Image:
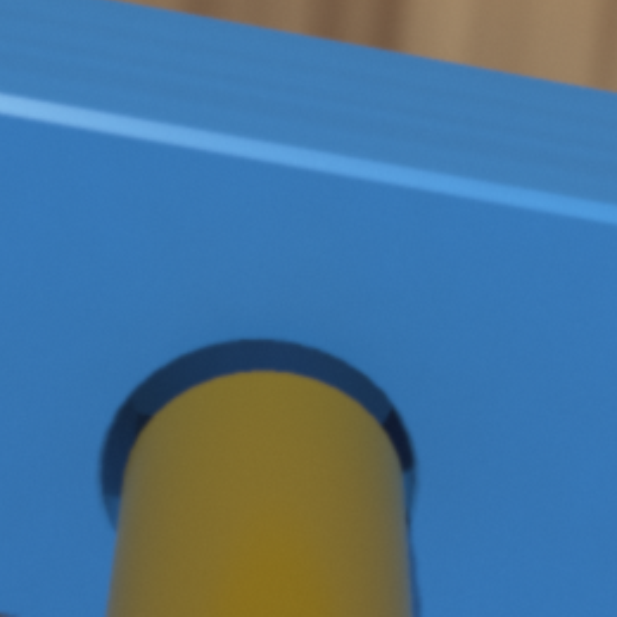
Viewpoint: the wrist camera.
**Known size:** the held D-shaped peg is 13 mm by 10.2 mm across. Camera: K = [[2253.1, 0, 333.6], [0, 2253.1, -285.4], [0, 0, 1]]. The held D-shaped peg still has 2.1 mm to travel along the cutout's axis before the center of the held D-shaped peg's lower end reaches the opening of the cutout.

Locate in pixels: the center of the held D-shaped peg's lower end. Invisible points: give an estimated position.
[263, 495]
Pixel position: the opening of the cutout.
[257, 482]
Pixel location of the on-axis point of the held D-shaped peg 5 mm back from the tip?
[261, 564]
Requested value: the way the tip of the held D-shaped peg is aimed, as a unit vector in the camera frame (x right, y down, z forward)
[-0.01, -0.27, 0.96]
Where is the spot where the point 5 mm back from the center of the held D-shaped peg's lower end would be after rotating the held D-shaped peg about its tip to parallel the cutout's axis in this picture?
[260, 564]
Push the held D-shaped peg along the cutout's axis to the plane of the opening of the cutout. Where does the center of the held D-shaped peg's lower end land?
[264, 469]
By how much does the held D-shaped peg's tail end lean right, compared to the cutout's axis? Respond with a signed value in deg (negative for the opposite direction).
0
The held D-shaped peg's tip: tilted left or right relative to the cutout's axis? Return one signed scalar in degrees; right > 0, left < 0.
0
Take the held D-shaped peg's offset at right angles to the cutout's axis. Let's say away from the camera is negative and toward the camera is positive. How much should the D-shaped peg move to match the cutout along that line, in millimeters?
-0.7 mm
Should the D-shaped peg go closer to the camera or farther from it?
Farther
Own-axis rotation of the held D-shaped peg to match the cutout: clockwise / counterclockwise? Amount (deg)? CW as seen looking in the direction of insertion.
0°
